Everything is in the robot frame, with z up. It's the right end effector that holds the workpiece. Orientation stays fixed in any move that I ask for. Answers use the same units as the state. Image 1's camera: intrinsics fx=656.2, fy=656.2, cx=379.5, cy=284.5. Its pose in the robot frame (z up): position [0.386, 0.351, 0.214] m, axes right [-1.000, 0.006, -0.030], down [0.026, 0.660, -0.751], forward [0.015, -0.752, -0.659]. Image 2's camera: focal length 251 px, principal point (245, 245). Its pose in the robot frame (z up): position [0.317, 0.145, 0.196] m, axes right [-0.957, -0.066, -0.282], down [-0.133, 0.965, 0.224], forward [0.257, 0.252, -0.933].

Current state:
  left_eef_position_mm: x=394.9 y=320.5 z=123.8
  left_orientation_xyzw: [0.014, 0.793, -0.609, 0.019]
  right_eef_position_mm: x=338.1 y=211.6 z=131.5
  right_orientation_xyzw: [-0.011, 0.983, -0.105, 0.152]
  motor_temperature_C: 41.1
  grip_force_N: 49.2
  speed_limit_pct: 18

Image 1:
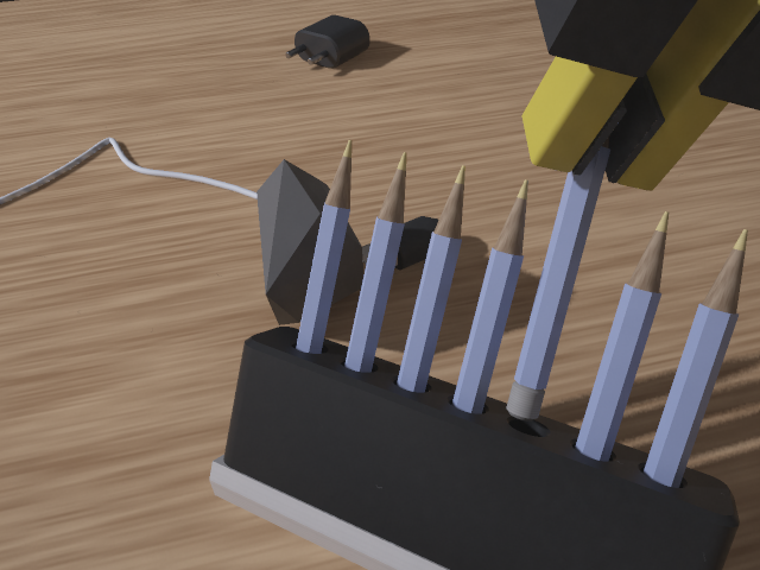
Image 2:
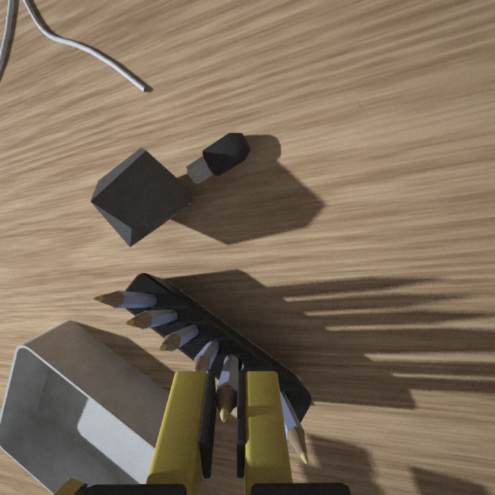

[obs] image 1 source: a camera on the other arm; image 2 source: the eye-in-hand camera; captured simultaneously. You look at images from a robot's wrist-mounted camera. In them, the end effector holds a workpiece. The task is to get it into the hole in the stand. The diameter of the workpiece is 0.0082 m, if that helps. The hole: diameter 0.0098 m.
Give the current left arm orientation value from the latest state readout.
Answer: [0.014, 0.793, -0.609, 0.019]
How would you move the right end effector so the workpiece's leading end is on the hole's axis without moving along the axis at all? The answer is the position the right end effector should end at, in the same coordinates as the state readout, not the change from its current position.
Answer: x=336.3 y=213.4 z=131.9
